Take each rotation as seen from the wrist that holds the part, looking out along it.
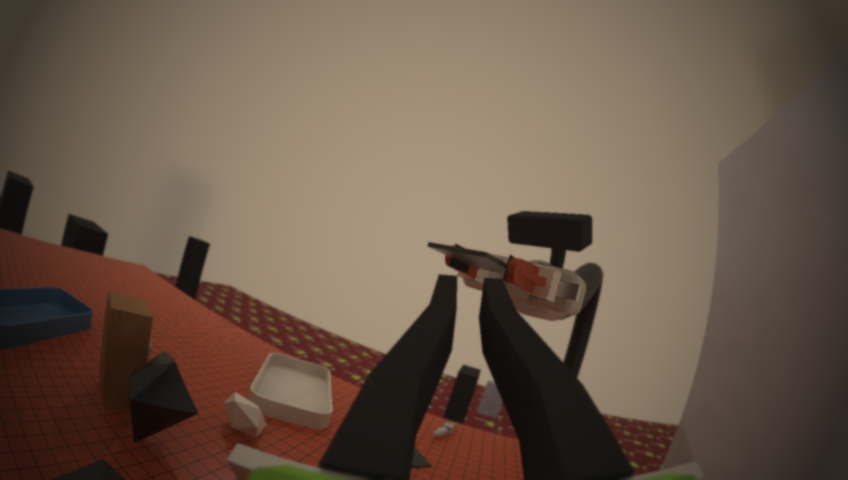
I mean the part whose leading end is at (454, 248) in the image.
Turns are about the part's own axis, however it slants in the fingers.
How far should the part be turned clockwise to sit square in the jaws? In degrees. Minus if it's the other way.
-1.6

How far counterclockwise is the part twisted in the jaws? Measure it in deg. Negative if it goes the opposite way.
-1.6

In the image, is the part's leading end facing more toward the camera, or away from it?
toward
